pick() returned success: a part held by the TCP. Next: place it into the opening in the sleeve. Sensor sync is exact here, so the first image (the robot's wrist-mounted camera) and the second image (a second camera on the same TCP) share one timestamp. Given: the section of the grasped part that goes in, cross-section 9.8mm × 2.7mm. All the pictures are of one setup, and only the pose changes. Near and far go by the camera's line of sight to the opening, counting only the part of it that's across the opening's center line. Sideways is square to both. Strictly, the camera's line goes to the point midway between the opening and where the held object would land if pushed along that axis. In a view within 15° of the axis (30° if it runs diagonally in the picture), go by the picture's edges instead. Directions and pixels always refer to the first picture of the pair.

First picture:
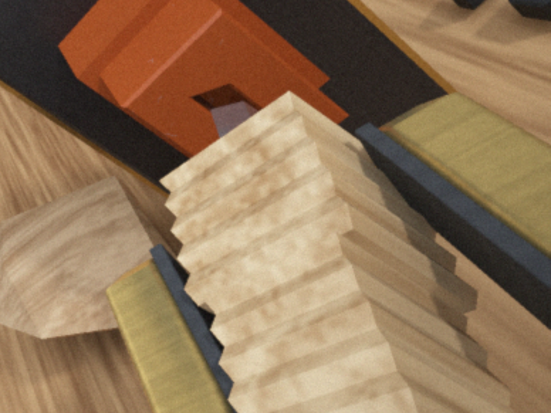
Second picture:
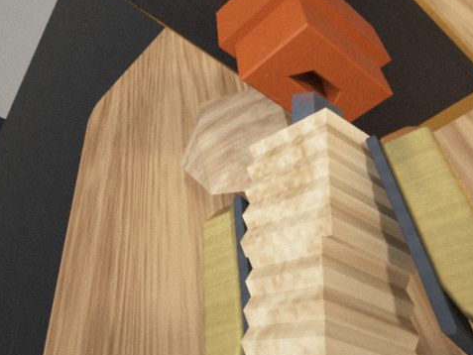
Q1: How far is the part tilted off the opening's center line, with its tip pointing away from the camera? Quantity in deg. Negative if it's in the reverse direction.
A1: -1

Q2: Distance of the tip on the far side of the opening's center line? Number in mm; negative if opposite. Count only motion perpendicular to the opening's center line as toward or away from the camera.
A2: -2
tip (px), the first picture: [253, 122]
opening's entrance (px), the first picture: [236, 112]

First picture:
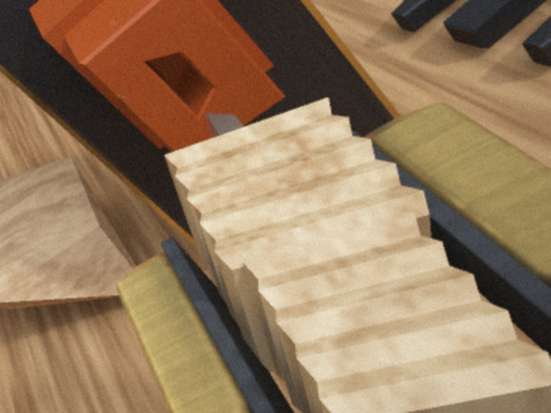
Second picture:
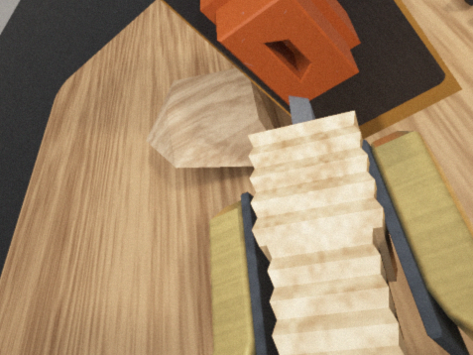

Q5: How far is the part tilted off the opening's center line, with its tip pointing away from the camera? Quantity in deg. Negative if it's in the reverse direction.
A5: 0

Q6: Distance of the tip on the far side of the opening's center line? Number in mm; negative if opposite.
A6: 1
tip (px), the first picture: [226, 140]
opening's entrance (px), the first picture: [184, 81]

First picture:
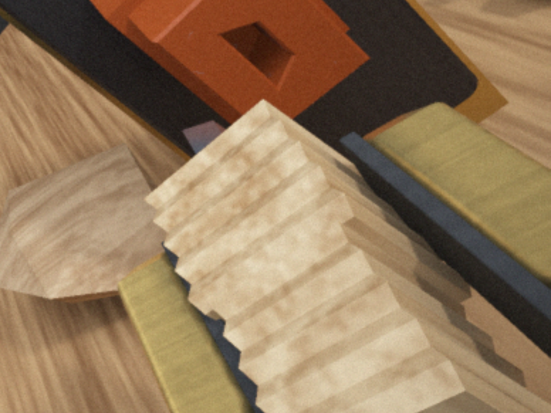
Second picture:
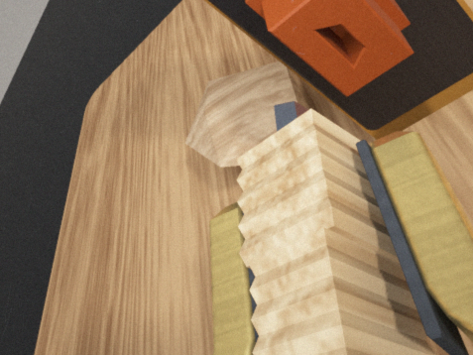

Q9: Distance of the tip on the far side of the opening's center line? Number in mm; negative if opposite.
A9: -3
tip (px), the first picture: [222, 142]
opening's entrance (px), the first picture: [262, 51]

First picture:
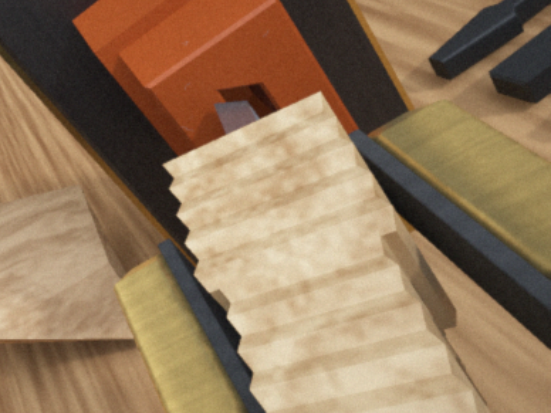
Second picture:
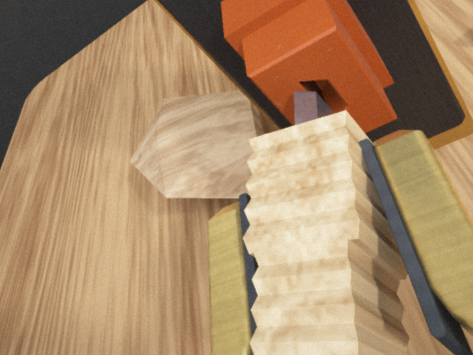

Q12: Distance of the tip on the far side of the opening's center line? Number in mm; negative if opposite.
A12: -1
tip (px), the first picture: [246, 124]
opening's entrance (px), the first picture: [259, 116]

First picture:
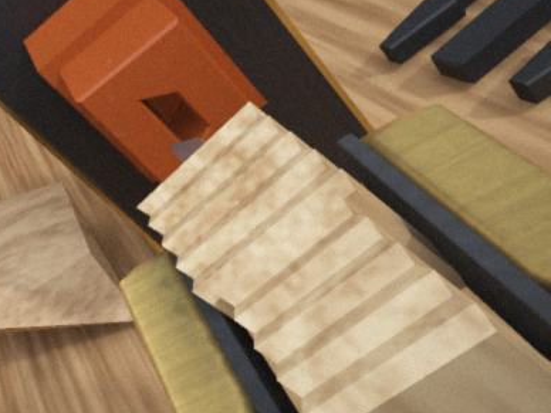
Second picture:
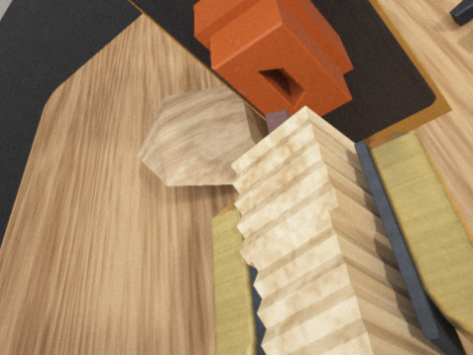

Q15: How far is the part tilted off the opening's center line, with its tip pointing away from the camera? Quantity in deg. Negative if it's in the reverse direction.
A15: 4

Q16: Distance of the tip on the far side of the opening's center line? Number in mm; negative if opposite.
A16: 0
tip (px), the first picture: [207, 159]
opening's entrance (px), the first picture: [180, 120]

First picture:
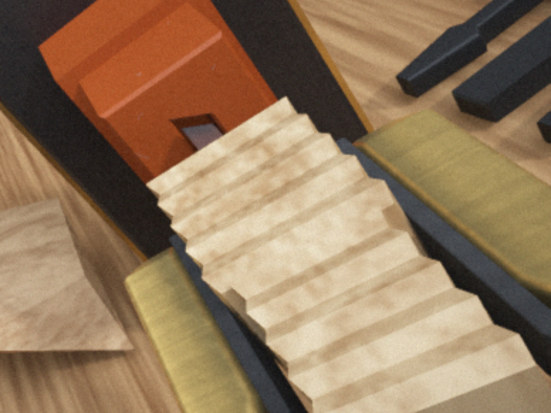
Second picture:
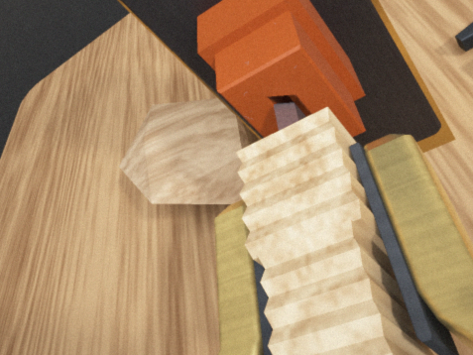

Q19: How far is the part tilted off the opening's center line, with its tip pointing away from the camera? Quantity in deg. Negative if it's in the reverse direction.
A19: 0

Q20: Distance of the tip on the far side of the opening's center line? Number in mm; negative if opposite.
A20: 0
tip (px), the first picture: [214, 148]
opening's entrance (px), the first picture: [211, 144]
